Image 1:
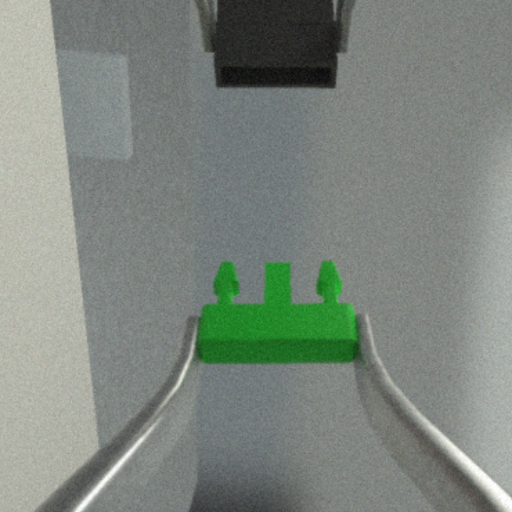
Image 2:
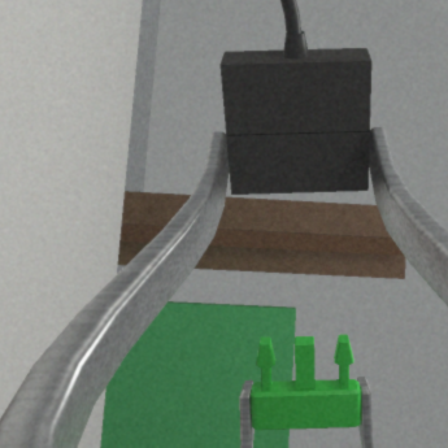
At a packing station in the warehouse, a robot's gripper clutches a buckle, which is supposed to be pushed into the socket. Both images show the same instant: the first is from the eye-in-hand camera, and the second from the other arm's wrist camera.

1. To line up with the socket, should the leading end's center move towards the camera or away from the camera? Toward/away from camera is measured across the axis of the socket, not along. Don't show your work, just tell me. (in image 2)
towards
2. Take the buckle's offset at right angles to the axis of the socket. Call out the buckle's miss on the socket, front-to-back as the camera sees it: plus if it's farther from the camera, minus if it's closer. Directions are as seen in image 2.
+8 mm
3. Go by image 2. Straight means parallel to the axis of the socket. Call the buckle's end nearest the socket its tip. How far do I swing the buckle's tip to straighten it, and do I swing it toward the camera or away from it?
16°, toward the camera
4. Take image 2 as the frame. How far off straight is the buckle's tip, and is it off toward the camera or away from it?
16°, away from the camera
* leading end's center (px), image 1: [277, 268]
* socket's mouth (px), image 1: [276, 75]
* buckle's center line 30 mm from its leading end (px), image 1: [277, 350]
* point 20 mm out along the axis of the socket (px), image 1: [276, 122]
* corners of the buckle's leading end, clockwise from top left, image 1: [221, 261], [334, 261], [333, 276], [222, 276]
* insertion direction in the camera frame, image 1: [-0.03, -0.87, 0.50]
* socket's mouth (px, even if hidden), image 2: [299, 183]
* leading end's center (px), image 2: [304, 339]
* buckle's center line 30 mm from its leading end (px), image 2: [306, 419]
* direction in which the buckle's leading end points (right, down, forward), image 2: [-0.02, -0.99, -0.15]
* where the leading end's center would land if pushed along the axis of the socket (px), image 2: [299, 170]
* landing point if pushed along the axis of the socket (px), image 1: [276, 95]
